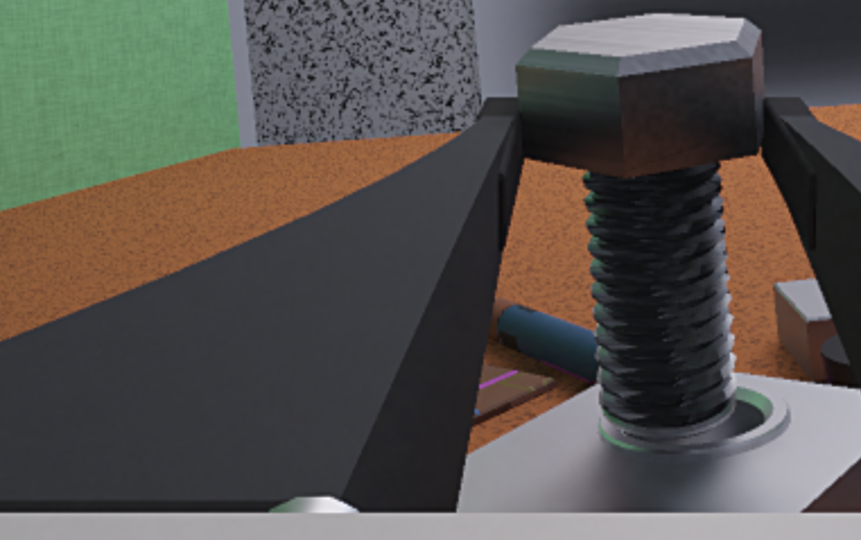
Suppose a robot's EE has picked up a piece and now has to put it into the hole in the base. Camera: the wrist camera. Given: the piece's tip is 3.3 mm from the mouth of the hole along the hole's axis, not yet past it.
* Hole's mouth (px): (693, 412)
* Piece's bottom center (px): (668, 405)
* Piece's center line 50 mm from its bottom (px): (643, 62)
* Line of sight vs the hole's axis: 70°
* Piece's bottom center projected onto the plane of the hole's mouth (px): (671, 429)
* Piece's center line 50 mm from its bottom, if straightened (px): (633, 56)
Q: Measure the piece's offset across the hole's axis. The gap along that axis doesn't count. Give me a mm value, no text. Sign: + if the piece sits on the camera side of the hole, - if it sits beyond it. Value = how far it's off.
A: 6
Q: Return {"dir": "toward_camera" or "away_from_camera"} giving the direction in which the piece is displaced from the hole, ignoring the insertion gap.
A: {"dir": "toward_camera"}
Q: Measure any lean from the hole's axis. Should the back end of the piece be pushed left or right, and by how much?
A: Left, 2°
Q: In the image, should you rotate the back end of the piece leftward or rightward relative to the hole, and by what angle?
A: Leftward, 2°
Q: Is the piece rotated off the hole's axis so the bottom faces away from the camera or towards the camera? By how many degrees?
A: Away, 8°
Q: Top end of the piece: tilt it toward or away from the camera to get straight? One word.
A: away
